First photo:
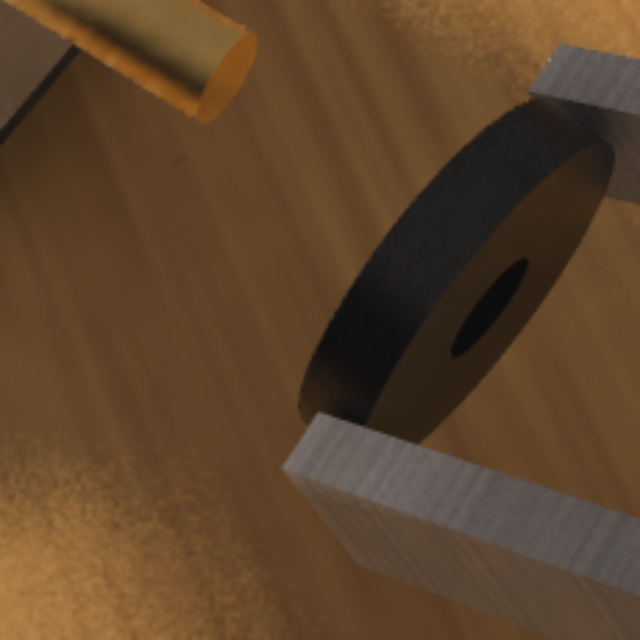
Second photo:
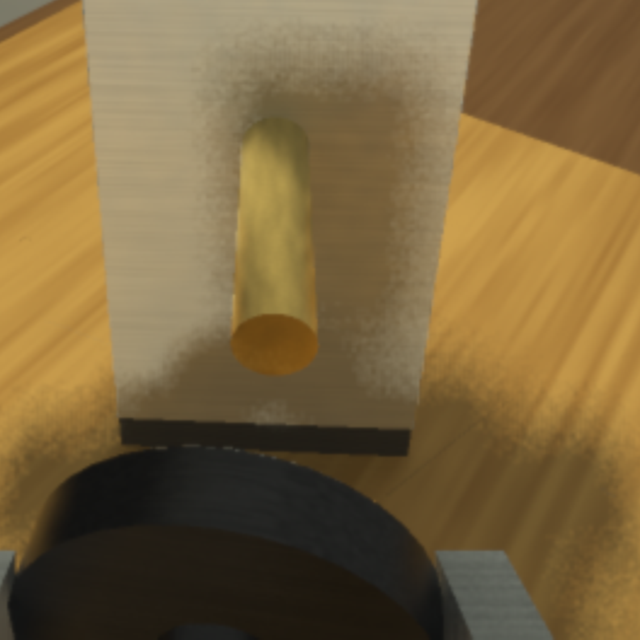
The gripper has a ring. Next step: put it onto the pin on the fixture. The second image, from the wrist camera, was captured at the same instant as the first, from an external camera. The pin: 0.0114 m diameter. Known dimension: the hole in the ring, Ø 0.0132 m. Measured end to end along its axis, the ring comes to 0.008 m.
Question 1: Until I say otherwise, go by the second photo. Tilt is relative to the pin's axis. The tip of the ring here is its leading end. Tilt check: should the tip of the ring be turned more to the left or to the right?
left

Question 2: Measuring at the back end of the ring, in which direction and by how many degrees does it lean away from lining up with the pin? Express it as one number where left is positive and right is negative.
+6.1°

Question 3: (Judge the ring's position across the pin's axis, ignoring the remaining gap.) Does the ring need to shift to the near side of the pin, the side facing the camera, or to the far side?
near

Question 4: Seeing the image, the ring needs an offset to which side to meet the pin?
The right
